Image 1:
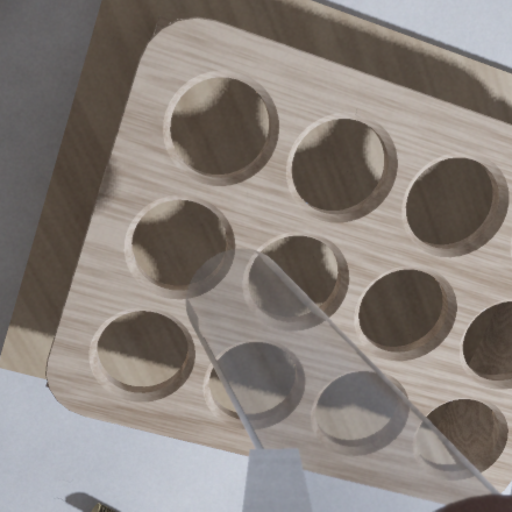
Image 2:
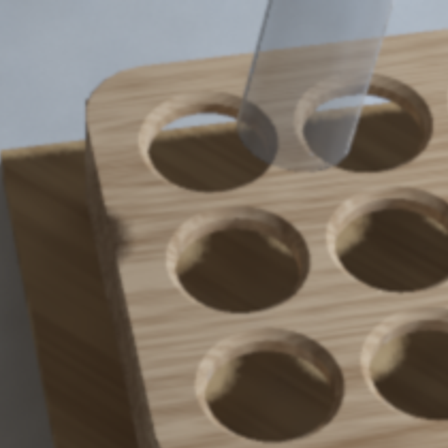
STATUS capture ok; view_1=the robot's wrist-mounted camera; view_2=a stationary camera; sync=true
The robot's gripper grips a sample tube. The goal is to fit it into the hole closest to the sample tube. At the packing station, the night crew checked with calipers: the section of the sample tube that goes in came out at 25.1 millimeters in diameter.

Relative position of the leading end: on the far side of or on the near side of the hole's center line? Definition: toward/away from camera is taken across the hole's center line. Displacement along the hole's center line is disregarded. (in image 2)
Far side
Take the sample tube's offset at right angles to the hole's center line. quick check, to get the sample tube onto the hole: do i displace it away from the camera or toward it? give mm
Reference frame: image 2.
toward the camera, 6.6 mm
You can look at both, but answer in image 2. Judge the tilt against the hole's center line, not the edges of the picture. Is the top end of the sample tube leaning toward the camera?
No
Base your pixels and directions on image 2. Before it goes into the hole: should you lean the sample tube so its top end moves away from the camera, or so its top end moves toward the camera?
toward
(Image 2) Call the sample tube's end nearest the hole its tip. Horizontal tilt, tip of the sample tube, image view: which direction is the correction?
Right
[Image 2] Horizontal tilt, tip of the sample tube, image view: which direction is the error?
Left
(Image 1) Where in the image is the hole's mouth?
[180, 248]
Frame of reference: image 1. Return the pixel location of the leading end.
[234, 295]
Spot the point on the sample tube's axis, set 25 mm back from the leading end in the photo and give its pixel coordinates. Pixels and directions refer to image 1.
[271, 346]
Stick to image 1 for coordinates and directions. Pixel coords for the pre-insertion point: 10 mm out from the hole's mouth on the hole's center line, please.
[181, 261]
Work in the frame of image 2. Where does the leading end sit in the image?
[292, 135]
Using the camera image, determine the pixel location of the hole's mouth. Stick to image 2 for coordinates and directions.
[238, 259]
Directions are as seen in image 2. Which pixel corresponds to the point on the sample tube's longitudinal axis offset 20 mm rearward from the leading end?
[313, 63]
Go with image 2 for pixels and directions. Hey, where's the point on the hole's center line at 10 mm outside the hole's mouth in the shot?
[240, 229]
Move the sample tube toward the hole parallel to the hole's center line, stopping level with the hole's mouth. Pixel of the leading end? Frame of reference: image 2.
[283, 239]
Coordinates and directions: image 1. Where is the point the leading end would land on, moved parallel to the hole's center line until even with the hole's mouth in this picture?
[220, 246]
